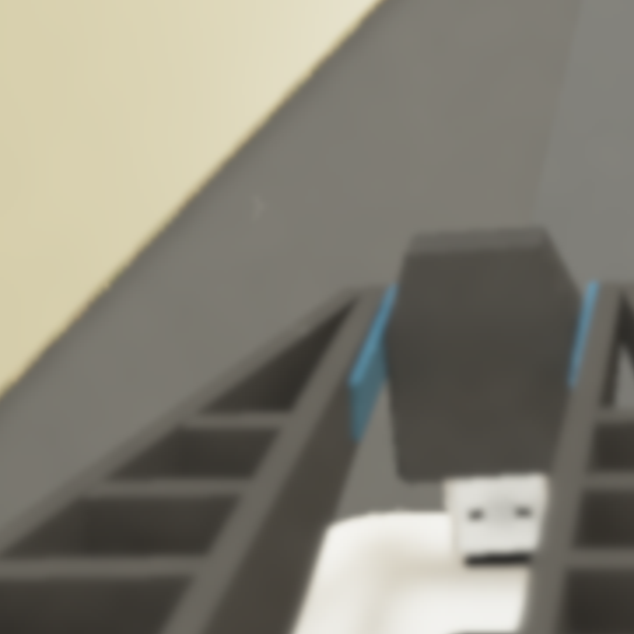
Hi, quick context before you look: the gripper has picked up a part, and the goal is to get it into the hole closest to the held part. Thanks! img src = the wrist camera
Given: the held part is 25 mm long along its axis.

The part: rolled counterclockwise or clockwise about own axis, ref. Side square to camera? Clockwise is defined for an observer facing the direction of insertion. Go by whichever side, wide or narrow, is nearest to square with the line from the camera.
Clockwise
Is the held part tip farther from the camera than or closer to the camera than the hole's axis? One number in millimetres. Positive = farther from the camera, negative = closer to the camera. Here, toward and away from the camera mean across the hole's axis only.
-1
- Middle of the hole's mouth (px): (518, 559)
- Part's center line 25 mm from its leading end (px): (476, 243)
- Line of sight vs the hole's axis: 62.0°
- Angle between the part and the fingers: 89.2°
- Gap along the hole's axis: 2 mm
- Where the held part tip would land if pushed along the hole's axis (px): (505, 566)
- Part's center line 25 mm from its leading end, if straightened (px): (493, 240)
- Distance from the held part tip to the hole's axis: 1 mm
